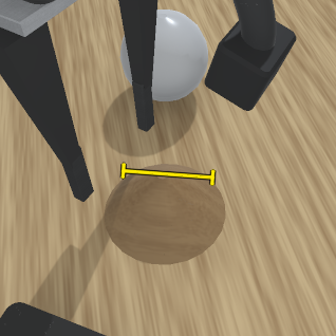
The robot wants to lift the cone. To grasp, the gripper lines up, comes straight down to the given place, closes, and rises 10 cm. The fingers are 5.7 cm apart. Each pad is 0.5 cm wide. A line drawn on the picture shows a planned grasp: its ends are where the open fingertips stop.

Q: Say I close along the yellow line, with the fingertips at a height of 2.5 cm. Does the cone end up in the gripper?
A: No.
